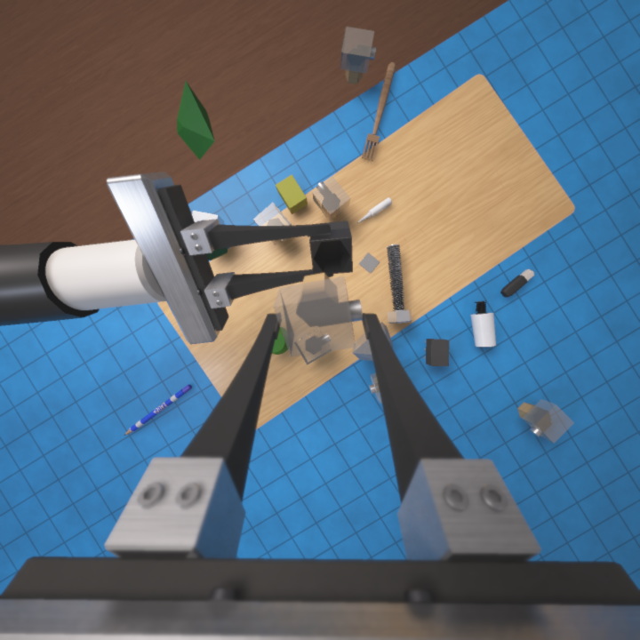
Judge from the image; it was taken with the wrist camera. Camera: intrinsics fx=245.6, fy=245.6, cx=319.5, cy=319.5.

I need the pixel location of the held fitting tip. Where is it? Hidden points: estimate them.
[317, 288]

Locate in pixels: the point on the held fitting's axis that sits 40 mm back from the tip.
[317, 320]

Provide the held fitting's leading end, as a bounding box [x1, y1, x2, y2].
[300, 273, 335, 303]

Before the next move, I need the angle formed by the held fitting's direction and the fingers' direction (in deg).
0°

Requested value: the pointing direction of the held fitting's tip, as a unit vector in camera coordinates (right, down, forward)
[0.01, -0.56, 0.83]

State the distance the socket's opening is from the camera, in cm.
19.3 cm

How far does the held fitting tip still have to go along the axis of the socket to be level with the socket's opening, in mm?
24.8 mm

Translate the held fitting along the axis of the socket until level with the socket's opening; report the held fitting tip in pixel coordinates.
[319, 274]

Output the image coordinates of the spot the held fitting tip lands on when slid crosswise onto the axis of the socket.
[331, 270]

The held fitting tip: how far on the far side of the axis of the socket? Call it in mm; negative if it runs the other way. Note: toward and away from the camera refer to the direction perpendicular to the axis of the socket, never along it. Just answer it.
14.7

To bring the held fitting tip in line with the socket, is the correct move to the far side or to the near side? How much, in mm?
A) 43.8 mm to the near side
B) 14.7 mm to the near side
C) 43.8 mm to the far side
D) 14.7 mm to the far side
B

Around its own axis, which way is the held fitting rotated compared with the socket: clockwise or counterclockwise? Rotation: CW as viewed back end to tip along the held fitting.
counterclockwise

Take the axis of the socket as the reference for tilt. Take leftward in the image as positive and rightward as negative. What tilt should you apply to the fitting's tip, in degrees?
-2°

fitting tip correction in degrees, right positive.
2
